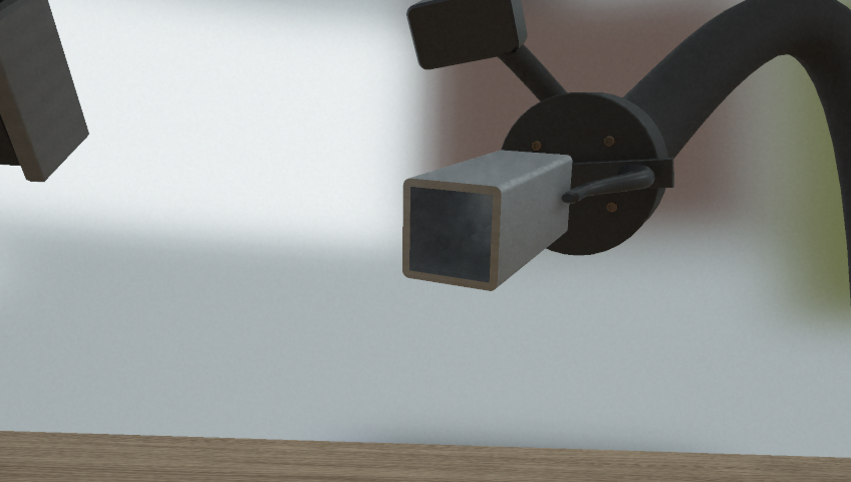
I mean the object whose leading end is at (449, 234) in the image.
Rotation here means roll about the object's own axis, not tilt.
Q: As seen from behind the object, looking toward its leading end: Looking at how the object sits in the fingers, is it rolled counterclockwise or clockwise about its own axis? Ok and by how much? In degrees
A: counterclockwise, 7°
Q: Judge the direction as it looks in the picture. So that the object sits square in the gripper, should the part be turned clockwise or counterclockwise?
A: counterclockwise
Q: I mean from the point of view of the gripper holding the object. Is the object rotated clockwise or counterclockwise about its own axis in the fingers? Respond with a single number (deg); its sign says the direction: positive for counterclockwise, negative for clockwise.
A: 7
